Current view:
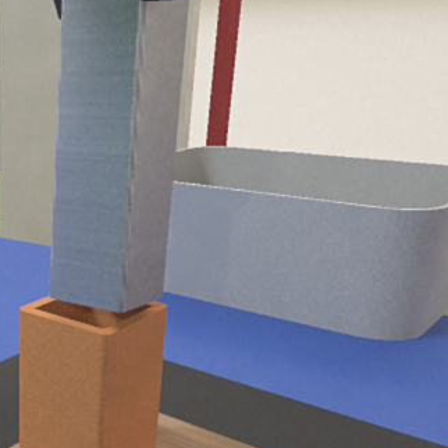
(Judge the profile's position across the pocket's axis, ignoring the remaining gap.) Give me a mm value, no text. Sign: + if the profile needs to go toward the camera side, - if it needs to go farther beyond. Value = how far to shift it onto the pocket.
-4
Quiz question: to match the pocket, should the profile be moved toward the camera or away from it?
Away from it
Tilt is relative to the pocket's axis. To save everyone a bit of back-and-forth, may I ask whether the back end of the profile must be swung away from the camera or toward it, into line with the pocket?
Toward
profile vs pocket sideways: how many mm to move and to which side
3 mm, left
